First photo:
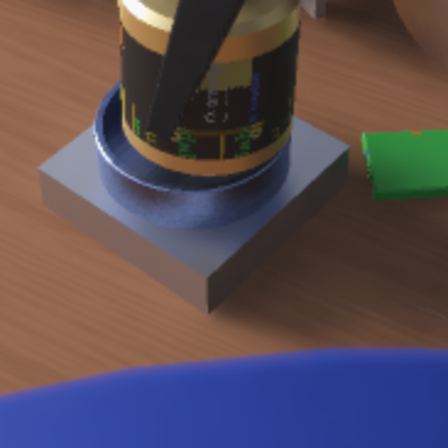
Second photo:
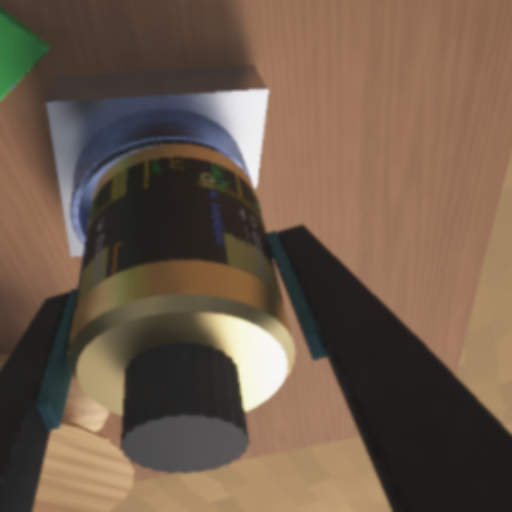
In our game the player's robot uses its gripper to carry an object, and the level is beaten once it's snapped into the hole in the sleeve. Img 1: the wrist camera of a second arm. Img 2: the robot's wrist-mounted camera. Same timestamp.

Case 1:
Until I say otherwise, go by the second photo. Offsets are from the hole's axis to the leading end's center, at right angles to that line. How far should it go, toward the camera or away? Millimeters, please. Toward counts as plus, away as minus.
-6.7 mm
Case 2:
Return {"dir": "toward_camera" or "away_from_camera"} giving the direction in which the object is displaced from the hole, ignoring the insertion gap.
{"dir": "toward_camera"}
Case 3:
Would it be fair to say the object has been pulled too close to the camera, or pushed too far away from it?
pulled
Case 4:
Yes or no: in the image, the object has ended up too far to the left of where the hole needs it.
No
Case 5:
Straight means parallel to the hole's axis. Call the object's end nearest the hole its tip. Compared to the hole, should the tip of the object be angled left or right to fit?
Left.
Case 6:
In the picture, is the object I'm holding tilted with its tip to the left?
No
